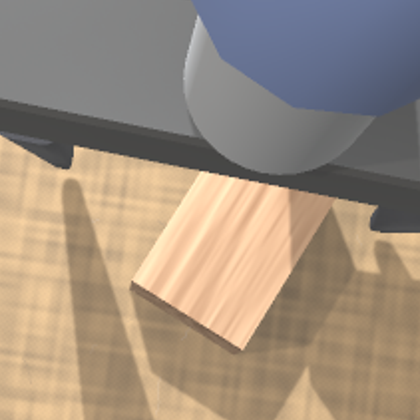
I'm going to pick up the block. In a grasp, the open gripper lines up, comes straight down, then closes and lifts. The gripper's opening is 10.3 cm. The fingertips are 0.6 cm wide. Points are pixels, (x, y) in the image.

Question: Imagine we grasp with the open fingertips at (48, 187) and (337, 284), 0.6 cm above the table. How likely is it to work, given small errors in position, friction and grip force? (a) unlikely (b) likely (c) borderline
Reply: b
